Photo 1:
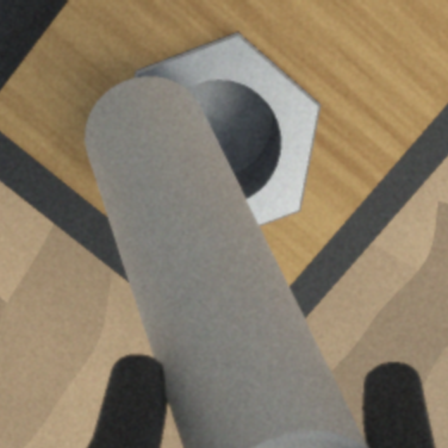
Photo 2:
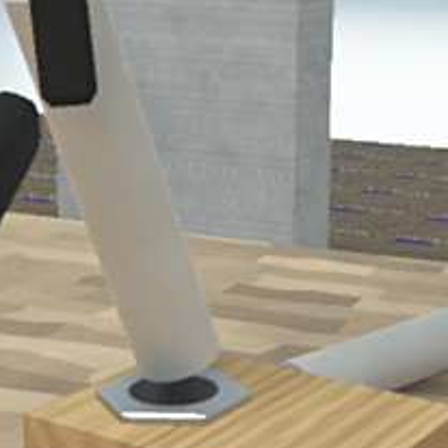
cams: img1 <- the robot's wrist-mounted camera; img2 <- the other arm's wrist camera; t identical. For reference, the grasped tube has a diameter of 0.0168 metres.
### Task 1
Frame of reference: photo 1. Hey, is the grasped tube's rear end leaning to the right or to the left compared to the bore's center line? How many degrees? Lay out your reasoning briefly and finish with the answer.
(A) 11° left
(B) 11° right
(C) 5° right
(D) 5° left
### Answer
Tip at [146, 135]
50 mm back along its center line: [227, 336]
If it were straight, that would be at [132, 208]
The difference has a component of 91.8 px to the right
At about 9.47 px/mm, that's 91.8 / 9.47 = 9.7 mm
Its rear end leans asin(9.7 / 50) = 11° that way, so its tip points to the left
Final answer: B
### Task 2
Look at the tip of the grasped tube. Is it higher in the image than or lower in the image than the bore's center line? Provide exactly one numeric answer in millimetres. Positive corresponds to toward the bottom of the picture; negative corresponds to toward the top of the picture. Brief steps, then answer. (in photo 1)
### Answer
Tip at [146, 135], bore at [219, 143]
Gap along the axis ≈ 3.1 mm
Pushed straight in, it lands at [146, 132]
Its miss has a component of 12.1 px toward the top of the picture
Scale that way ≈ 7.33 px/mm
Offset = 12.1 / 7.33 = 1.7 mm
Final answer: -1.7
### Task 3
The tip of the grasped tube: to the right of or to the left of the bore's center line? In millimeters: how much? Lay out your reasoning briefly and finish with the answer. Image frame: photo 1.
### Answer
Tip at [146, 135], bore at [219, 143]
Gap along the axis ≈ 3.1 mm
Pushed straight in, it lands at [146, 132]
Its miss has a component of 72.7 px to the left
Scale that way ≈ 7.22 px/mm
Offset = 72.7 / 7.22 = 10.1 mm
Final answer: left, 10.1 mm
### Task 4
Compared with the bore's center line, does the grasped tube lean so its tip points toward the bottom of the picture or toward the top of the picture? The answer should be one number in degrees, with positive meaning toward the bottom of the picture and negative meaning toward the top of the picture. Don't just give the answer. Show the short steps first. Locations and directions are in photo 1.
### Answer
Tip at [146, 135]
50 mm back along its center line: [227, 336]
If it were straight, that would be at [132, 208]
The difference has a component of 136.0 px toward the bottom of the picture
At about 9.26 px/mm, that's 136.0 / 9.26 = 14.7 mm
Its rear end leans asin(14.7 / 50) = 17° that way, so its tip points toward the top of the picture
Final answer: -17
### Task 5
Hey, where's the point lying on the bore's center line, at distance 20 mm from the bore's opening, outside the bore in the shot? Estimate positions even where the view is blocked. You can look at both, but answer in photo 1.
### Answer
[223, 168]
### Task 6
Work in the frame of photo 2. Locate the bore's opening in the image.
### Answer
[173, 389]
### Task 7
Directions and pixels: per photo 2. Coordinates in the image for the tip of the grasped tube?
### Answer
[179, 356]
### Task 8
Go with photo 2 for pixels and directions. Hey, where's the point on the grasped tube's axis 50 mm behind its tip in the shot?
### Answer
[100, 131]
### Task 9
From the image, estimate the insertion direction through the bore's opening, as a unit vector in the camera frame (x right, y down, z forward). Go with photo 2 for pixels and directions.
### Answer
[-0.03, 0.98, 0.21]
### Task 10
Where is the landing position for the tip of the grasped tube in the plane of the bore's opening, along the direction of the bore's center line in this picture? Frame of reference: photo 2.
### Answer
[179, 371]
